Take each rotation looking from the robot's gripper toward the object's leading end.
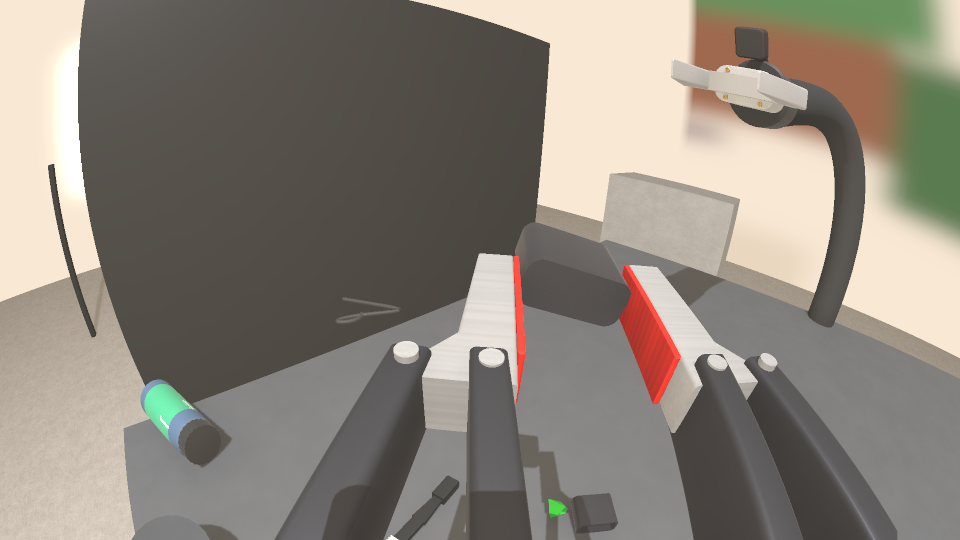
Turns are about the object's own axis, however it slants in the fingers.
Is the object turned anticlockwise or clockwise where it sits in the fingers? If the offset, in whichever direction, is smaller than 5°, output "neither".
clockwise
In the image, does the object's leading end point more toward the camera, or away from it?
away
